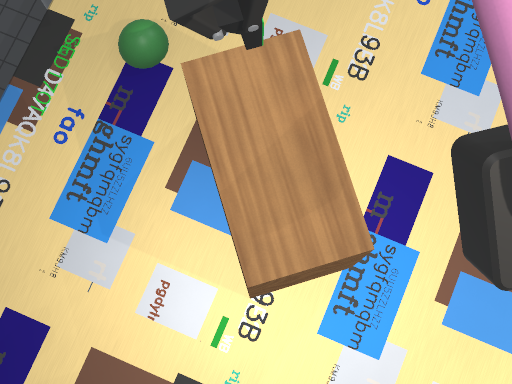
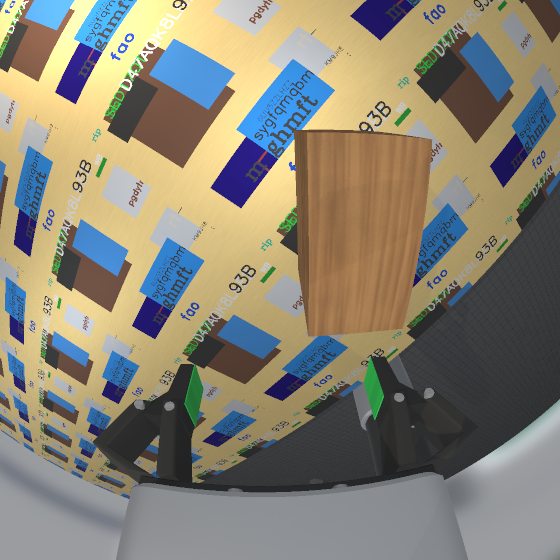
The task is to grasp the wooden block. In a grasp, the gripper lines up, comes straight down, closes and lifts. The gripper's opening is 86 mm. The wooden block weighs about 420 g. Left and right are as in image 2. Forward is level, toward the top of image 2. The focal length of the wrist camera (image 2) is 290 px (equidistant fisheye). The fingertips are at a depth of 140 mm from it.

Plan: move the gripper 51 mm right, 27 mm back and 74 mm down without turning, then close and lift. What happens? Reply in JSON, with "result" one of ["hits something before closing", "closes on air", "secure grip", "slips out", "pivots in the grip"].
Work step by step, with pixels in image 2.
Open fingertips: (290, 326) and (397, 319)
Their height above the table: 57 mm
Way in: clear.
Between the pads: nothing. They close 8 mm to the side of it.
Answer: {"result": "closes on air"}

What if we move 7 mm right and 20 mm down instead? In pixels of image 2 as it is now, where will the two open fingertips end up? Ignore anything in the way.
(218, 351) and (370, 344)

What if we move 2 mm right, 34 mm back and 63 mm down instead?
(226, 343) and (340, 339)
